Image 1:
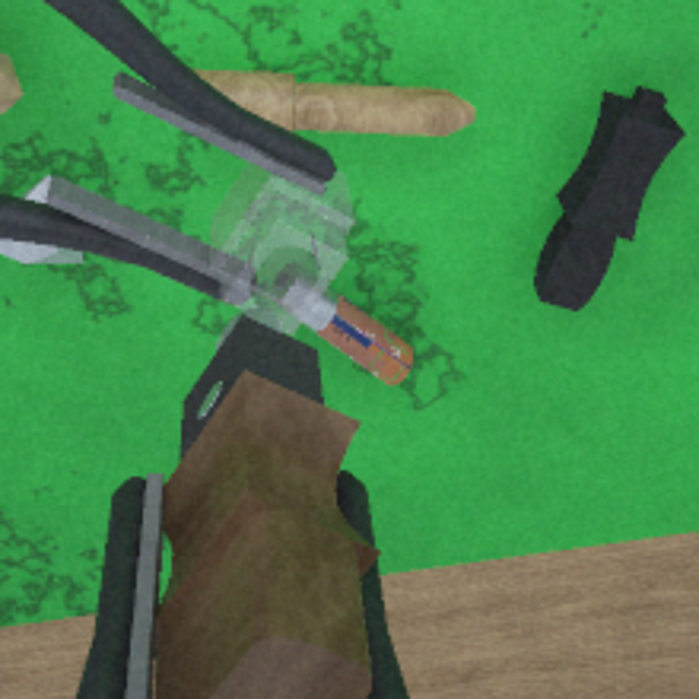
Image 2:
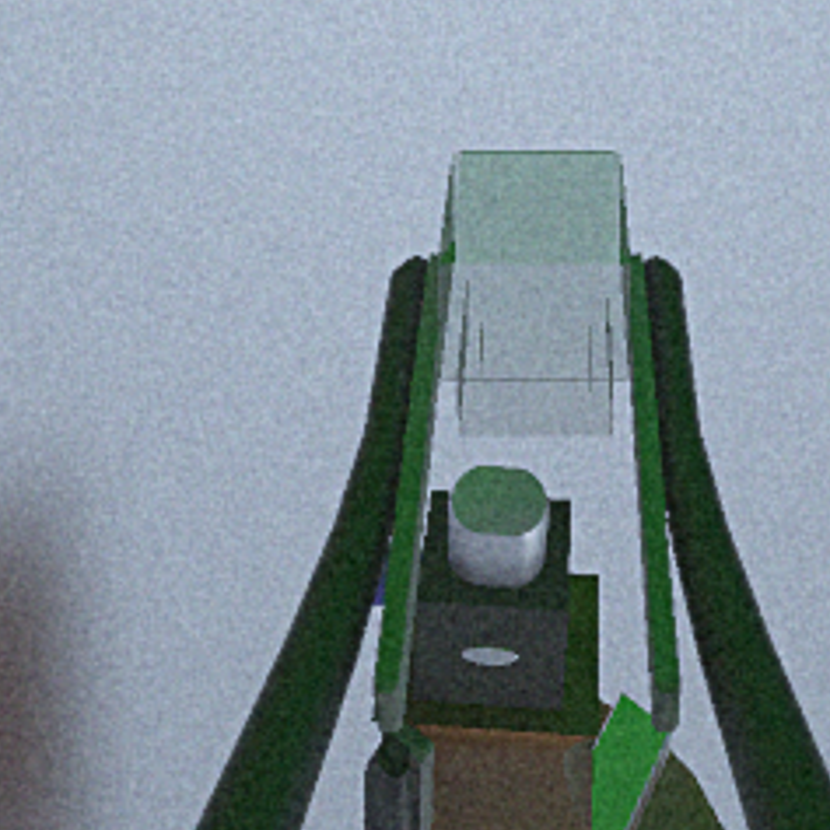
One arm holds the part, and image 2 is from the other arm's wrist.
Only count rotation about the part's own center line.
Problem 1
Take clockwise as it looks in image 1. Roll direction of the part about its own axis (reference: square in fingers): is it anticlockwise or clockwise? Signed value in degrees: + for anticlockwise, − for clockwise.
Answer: -31

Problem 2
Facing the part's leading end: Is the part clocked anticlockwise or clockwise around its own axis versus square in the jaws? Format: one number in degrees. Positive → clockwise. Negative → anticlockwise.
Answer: -31

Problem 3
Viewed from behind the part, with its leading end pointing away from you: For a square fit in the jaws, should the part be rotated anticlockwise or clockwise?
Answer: Anticlockwise

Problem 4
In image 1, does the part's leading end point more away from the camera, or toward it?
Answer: Away

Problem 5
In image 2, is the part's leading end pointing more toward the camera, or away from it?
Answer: Toward
